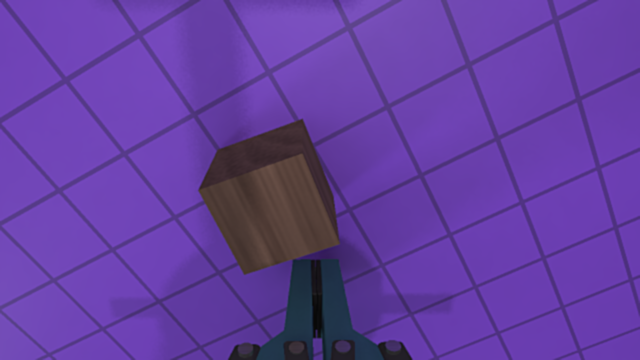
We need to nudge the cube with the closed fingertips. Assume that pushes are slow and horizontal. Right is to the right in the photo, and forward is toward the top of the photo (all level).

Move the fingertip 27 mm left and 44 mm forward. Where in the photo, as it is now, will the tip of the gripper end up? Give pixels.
(241, 185)

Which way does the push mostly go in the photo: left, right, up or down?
up

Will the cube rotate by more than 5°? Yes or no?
Yes
